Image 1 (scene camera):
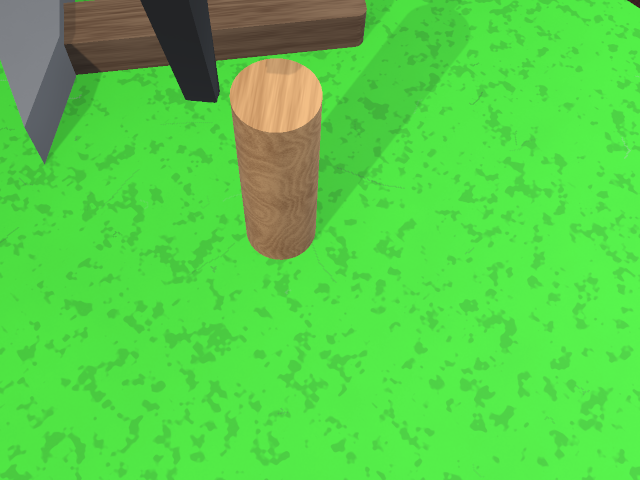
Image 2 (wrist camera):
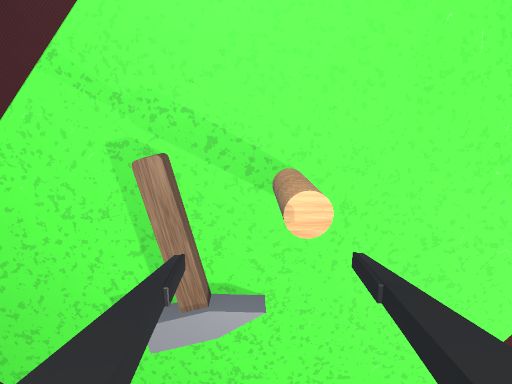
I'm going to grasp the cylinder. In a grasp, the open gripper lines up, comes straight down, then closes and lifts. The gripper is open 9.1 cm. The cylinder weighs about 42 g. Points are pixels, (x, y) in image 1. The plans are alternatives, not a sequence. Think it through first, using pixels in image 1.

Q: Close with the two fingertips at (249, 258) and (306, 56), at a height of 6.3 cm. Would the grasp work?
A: Way in: clear.
The fingers overlap it by 3.2 cm from their tips.
Width at the pads: 3.0 cm
Once gripped, the pads press on it head-on.
Weight: about 42 g
Center of mass: (278, 171), 0.1 cm horizontally from the middle of where it's gripped
The pads can hold that.
Answer: Yes

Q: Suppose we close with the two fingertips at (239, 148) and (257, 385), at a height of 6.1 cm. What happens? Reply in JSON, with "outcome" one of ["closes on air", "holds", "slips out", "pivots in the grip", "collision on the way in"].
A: Way in: a finger hits the cylinder at (230, 89).
Answer: {"outcome": "collision on the way in"}

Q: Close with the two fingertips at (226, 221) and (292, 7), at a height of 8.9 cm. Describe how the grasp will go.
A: Way in: clear.
The fingers overlap it by 0.5 cm from their tips.
Width at the pads: 3.0 cm
Once gripped, the pads press on it head-on.
Weight: about 42 g
Center of mass: (278, 171), 0.4 cm horizontally from the middle of where it's gripped
The pads can hold that.
Answer: It's held firmly, and lifts cleanly.
